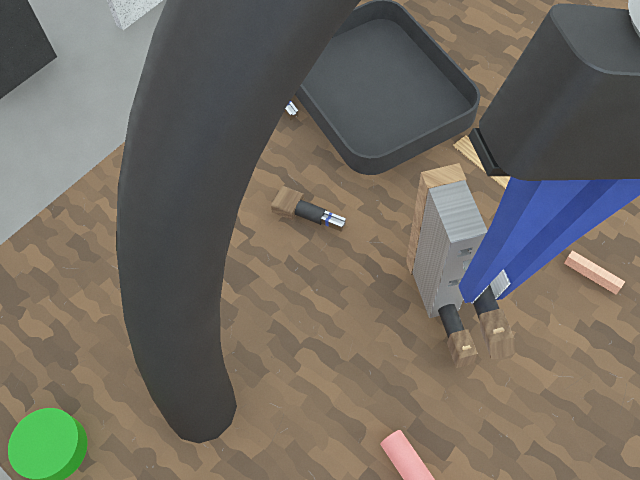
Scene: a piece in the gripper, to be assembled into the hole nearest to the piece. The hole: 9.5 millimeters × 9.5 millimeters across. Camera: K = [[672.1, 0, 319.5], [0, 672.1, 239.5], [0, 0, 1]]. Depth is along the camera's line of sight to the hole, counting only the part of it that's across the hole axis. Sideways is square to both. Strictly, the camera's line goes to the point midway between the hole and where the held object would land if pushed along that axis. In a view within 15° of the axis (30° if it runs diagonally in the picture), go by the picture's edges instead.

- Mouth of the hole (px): (464, 252)
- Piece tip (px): (469, 263)
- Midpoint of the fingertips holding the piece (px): (478, 294)
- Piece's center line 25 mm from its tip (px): (482, 296)
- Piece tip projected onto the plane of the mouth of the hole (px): (464, 250)
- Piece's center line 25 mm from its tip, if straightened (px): (484, 298)

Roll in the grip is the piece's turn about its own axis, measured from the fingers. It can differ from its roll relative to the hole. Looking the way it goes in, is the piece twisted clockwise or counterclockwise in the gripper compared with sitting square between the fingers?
It's twisted counterclockwise in the gripper.

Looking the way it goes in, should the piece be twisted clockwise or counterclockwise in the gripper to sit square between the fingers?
It should be twisted clockwise in the gripper.

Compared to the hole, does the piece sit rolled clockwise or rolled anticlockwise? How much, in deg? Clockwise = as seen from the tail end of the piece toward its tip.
Hard to tell from this view: probably between 18.0° clockwise and 16.0° anticlockwise. A closer look or another angle would help.

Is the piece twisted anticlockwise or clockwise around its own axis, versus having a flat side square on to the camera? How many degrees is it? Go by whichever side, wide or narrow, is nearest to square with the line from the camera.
Unclear from this view: somewhere between 18.0° clockwise and 16.0° anticlockwise. I'd look again from closer, or from another side.

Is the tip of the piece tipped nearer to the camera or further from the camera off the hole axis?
Further

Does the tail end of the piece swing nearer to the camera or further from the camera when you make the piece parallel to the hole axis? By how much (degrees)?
9.4° further

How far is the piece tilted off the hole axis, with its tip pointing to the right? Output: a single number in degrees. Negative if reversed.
1.5
